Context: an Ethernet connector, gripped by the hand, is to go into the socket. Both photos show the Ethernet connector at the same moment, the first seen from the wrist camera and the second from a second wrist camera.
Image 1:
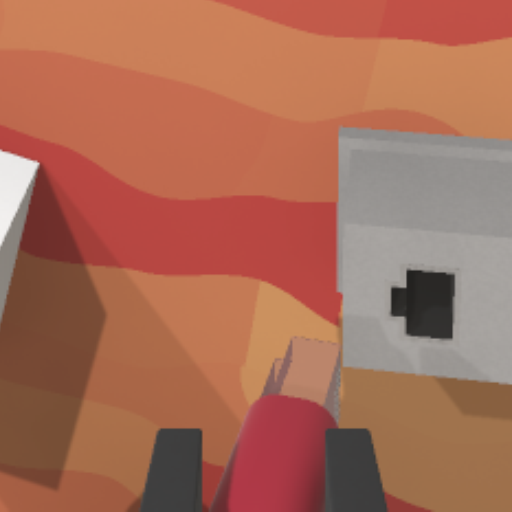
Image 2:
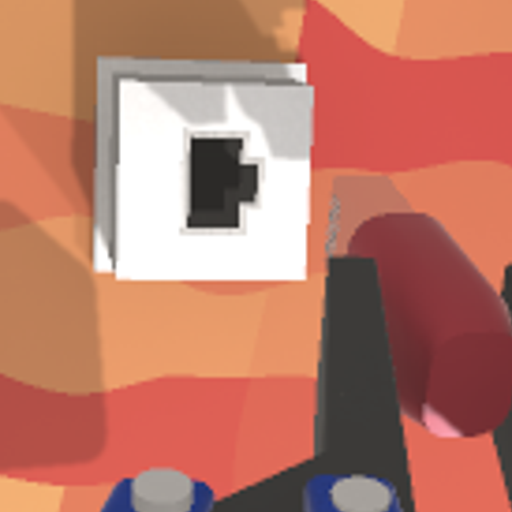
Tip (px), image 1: (315, 381)
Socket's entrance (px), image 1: (429, 304)
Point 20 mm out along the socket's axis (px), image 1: (429, 427)
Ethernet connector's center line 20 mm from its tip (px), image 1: (283, 485)
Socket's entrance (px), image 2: (214, 183)
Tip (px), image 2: (353, 218)
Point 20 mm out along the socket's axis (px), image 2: (236, 205)
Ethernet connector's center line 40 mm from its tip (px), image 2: (470, 384)
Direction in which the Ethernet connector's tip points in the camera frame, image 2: [-0.23, -0.47, 0.85]
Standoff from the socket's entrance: 17 mm
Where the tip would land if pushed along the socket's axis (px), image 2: (326, 198)
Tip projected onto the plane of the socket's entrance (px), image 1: (326, 284)
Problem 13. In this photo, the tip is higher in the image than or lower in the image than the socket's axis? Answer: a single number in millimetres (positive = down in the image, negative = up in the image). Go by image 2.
2
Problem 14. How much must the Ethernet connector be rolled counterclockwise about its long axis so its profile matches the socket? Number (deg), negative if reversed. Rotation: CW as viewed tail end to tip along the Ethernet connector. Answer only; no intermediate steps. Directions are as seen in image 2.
0
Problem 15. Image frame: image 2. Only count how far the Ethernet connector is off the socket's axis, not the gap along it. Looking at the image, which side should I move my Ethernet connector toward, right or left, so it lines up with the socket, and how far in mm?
Left, 15 mm
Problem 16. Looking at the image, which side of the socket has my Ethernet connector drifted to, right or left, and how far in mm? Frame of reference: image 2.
Right, 15 mm
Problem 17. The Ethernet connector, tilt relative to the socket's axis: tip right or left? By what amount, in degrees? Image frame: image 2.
Left, 5°
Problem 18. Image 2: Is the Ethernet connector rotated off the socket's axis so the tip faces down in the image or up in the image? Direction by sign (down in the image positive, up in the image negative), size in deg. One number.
-15
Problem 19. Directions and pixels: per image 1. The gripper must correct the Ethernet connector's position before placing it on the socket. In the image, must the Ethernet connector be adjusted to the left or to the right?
To the right
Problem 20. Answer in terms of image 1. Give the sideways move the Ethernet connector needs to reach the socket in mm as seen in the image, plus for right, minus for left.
+15 mm
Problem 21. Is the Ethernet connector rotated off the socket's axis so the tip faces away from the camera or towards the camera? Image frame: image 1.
Away
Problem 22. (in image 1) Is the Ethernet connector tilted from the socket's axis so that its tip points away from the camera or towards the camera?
Away
